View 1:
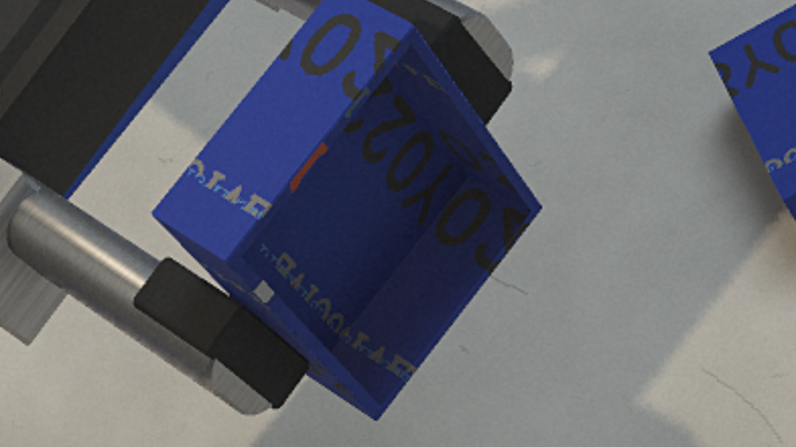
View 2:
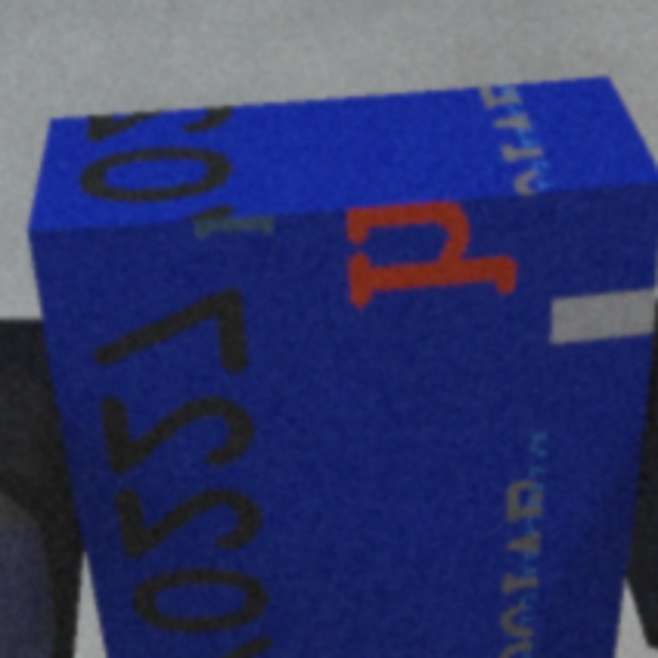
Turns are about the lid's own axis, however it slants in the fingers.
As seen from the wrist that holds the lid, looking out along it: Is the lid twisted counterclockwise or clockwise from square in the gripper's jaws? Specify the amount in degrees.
3° counterclockwise
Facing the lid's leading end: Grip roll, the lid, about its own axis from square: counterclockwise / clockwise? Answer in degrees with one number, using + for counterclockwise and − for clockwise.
-3
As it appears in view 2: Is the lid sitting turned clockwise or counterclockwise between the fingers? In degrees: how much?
3° counterclockwise
